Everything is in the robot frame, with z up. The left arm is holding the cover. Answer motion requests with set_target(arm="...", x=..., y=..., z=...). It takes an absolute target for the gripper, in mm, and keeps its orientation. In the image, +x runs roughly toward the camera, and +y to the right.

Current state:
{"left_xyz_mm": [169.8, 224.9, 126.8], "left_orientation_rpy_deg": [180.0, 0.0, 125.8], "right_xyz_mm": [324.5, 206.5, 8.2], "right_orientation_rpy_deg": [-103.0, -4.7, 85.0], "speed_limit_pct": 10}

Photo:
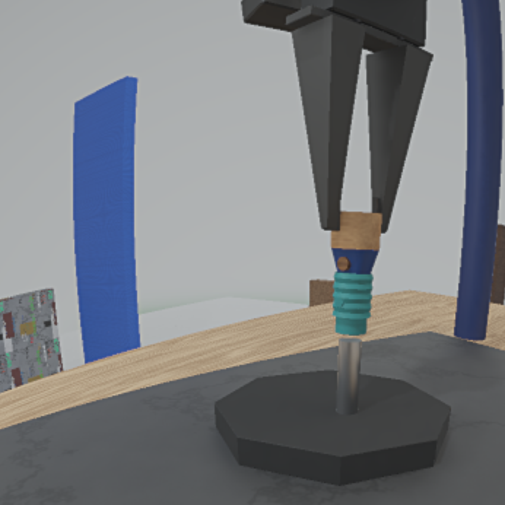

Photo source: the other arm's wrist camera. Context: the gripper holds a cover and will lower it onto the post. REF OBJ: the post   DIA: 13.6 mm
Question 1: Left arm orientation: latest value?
[180.0, 0.0, 125.8]

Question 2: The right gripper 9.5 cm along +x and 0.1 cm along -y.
set_target(arm="right", x=419.5, y=205.5, z=8.2)
